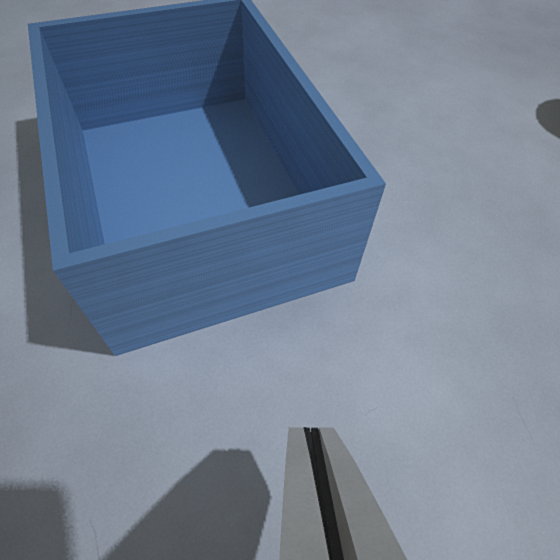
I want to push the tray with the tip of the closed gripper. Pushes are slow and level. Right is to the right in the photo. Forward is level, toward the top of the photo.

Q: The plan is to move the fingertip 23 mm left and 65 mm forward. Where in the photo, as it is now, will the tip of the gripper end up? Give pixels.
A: [227, 238]

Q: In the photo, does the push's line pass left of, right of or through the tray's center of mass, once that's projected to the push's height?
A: Through it

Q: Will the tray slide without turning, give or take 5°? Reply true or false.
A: true

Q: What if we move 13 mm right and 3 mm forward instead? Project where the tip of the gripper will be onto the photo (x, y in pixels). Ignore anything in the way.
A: [363, 442]

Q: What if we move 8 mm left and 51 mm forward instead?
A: [277, 273]

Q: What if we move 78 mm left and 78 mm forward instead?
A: [64, 204]

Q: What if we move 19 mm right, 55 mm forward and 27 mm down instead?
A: [347, 308]

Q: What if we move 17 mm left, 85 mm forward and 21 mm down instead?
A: [252, 233]

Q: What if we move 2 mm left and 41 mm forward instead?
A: [296, 304]

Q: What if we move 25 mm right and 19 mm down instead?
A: [393, 470]

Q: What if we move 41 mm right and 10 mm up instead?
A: [504, 446]
